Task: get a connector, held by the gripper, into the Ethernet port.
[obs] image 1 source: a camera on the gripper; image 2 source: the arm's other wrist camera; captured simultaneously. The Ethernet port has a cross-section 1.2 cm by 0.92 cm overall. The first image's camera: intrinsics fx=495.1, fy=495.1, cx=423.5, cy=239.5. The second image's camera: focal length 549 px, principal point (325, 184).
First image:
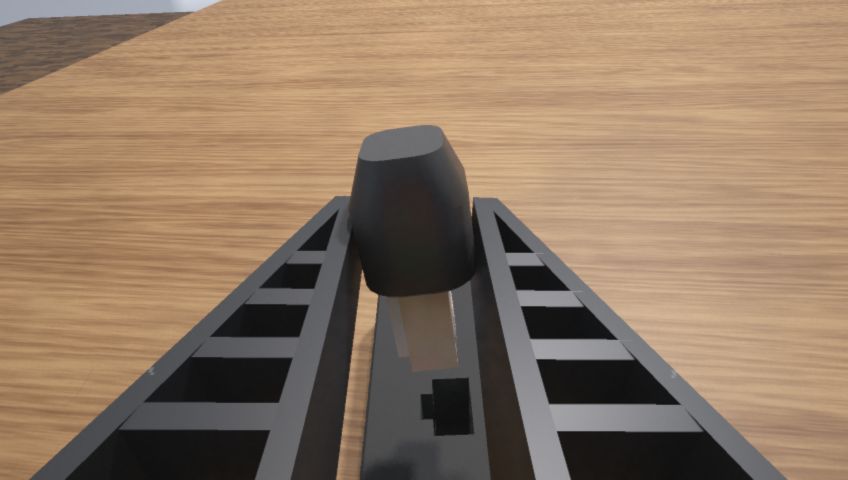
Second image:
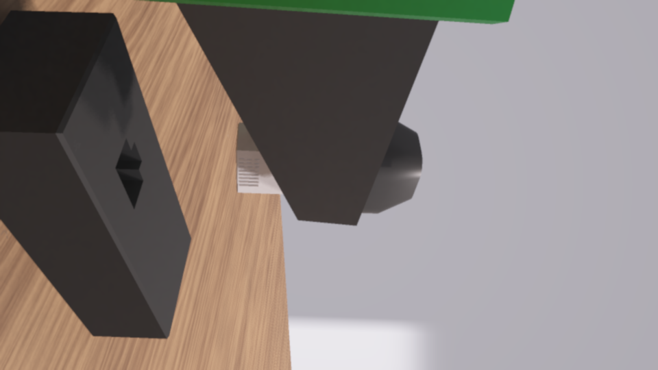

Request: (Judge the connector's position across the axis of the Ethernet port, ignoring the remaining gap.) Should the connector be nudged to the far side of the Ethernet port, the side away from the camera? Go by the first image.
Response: Yes
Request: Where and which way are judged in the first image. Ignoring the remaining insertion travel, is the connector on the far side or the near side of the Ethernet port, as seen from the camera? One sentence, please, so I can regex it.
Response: It is on the near side.
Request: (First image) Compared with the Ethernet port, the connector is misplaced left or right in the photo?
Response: Left
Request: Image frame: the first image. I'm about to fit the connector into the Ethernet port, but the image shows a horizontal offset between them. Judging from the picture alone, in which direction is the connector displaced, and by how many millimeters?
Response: Left, 2.2 mm.
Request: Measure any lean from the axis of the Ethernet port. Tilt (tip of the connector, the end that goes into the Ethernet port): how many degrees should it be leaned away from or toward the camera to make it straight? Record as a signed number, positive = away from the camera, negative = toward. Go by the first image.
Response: 6°
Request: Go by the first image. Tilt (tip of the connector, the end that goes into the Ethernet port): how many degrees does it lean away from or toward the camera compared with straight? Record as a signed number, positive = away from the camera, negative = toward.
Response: -6°
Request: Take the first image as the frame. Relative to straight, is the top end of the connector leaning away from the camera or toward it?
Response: It leans 6 degrees away from the camera.
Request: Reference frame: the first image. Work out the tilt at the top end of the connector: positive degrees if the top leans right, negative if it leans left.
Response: -4°
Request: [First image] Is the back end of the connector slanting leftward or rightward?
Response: It slants leftward.
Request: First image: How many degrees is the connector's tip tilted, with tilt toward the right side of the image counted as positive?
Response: 4°
